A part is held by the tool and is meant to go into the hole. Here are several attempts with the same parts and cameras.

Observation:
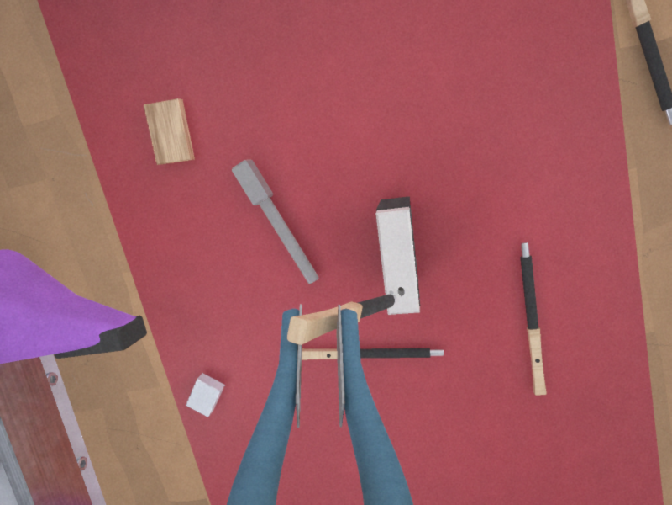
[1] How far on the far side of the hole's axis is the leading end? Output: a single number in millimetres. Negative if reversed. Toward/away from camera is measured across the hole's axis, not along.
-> -0.9
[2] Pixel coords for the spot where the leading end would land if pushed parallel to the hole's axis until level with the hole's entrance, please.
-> (394, 289)

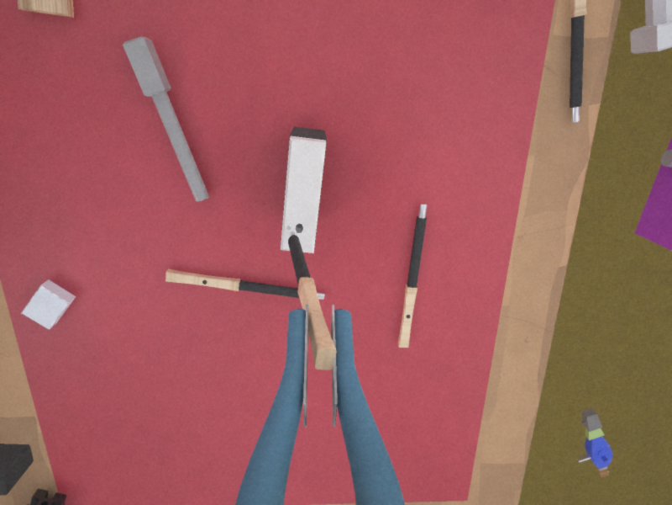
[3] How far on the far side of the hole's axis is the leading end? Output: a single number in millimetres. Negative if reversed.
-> 2.8
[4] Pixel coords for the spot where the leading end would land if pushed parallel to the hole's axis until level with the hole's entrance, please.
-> (292, 233)

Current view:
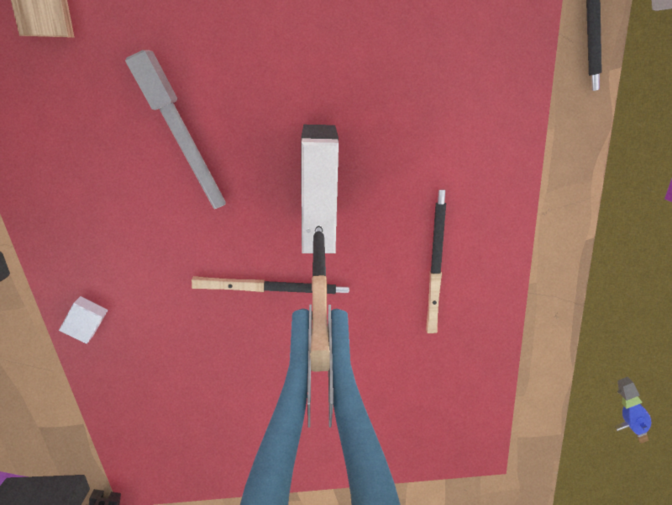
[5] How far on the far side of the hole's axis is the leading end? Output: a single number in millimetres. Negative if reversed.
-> 0.1
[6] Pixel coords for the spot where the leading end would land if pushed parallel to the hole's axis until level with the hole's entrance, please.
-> (318, 230)

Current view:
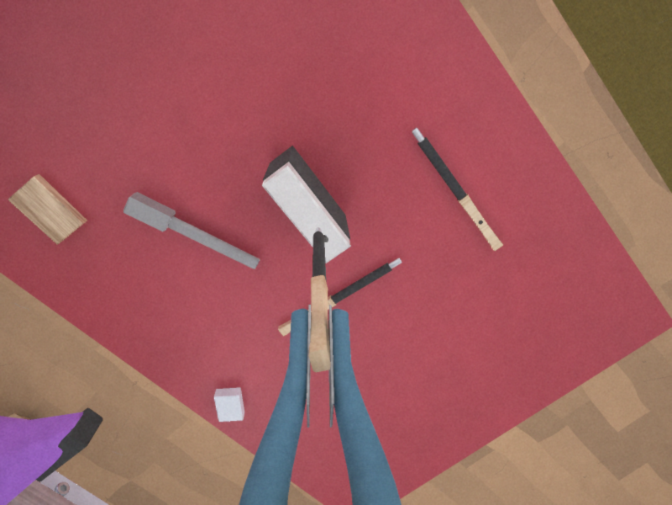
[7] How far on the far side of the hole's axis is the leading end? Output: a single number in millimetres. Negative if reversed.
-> -10.5
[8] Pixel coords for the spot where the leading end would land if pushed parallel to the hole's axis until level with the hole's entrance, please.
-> (318, 219)

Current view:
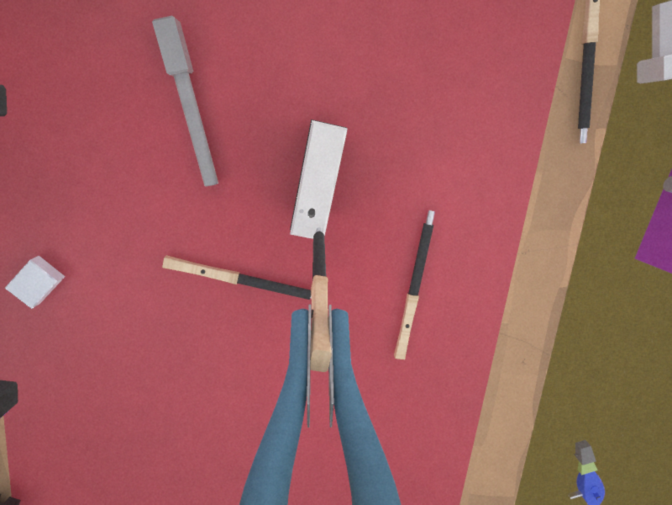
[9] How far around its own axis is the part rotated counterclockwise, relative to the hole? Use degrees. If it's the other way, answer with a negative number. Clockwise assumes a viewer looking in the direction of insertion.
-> 0.8
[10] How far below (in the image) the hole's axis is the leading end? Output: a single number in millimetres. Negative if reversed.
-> 8.1
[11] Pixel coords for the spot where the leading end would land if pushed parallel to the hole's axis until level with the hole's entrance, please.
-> (318, 230)

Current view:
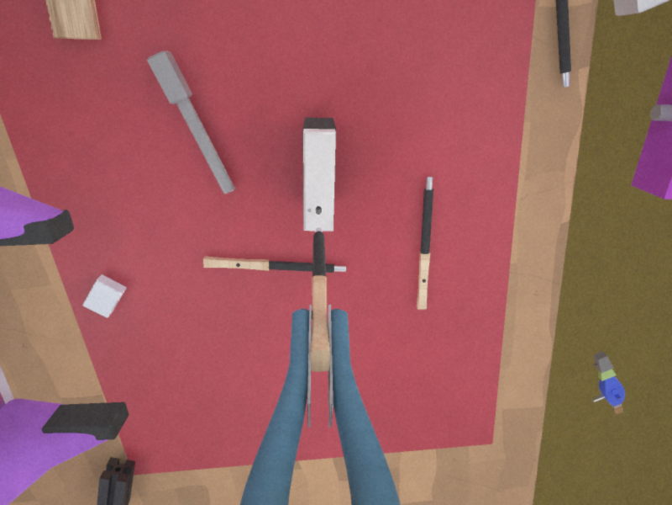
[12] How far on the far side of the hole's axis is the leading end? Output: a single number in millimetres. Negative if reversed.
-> 0.0
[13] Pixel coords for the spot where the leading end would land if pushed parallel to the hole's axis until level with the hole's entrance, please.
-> (318, 210)

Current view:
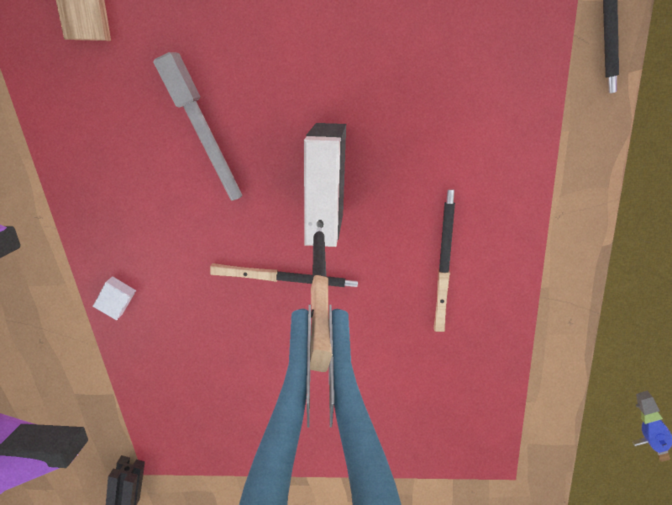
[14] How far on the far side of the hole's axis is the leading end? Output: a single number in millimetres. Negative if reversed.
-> -1.1
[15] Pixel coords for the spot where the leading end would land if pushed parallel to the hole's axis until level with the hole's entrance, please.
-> (321, 222)

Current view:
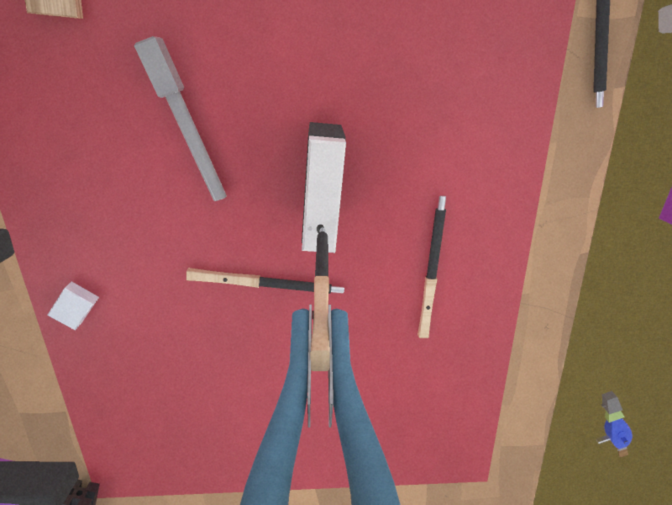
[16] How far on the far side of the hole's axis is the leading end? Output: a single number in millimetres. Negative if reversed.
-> 1.1
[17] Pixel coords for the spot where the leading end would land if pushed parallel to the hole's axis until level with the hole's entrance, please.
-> (322, 231)
